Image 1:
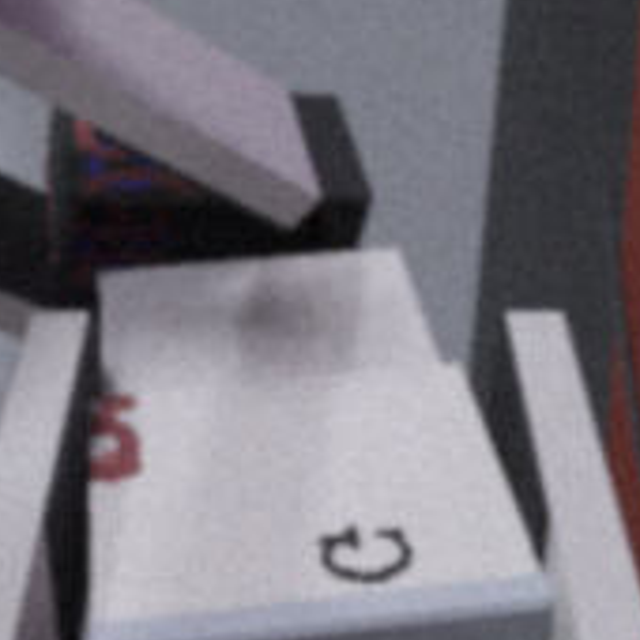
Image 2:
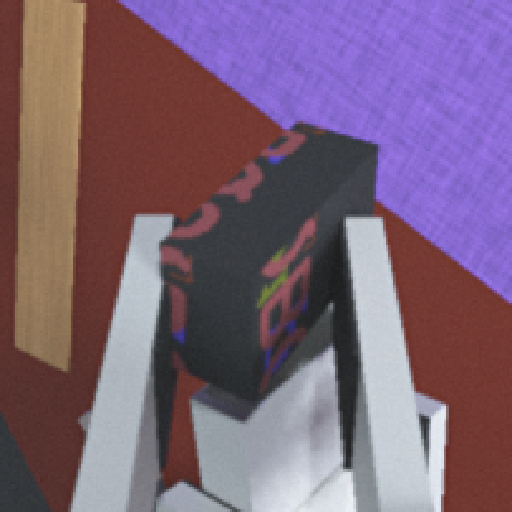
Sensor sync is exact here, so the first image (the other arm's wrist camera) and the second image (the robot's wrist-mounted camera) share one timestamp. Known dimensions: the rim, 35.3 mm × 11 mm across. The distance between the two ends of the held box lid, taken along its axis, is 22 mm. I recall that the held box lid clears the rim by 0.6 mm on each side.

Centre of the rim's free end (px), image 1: (251, 298)
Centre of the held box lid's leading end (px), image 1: (215, 240)
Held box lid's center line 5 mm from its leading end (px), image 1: (209, 214)
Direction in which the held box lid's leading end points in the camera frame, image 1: [0.19, 0.63, -0.76]
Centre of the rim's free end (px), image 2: (287, 352)
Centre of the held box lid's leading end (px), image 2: (275, 305)
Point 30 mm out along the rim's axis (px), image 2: (271, 188)
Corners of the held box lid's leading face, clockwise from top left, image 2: (294, 228), (370, 255), (251, 405), (165, 365)
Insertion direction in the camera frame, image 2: [0.09, 0.94, 0.33]
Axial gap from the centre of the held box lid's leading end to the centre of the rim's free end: 11.2 mm
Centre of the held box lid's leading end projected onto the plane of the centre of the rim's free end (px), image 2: (281, 365)
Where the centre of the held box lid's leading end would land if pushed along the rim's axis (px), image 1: (223, 290)
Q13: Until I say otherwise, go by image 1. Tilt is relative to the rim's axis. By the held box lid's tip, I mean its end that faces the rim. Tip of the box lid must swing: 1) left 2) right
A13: 1
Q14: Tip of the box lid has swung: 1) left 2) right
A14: 2
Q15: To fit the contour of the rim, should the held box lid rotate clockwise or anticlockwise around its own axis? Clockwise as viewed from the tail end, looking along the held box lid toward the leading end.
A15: Clockwise
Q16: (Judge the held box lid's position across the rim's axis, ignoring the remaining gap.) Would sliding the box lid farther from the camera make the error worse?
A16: No
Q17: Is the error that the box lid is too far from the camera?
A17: No
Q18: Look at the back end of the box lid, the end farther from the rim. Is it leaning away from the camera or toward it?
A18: Toward it
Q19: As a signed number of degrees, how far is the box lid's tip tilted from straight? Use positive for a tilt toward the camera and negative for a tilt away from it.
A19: -11°
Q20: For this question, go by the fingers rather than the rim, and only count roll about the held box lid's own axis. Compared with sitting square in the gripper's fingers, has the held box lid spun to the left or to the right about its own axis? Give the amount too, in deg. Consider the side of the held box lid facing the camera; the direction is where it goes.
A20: 30° left
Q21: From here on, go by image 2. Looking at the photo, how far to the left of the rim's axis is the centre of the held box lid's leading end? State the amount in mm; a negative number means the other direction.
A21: 1.1
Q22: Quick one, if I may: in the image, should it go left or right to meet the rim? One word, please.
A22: right
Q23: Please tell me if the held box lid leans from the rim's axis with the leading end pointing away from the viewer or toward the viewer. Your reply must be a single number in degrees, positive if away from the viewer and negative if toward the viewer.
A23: 9
